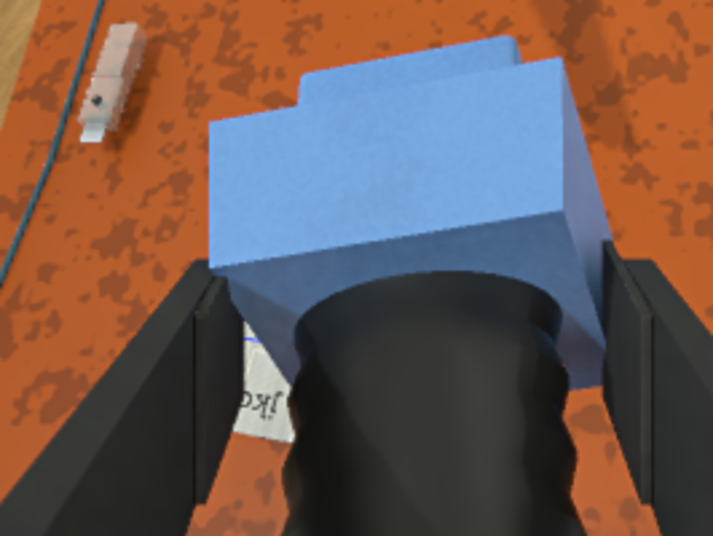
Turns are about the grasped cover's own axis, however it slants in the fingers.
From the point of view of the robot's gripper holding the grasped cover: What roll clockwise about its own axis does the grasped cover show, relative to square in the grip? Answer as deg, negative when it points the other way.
-15.0
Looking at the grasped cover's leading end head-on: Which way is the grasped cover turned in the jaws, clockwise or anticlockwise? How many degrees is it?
clockwise, 15.0°
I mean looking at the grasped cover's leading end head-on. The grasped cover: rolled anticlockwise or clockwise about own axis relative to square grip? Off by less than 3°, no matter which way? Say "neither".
clockwise
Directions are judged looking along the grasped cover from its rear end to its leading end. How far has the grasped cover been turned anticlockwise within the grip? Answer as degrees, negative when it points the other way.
15.0
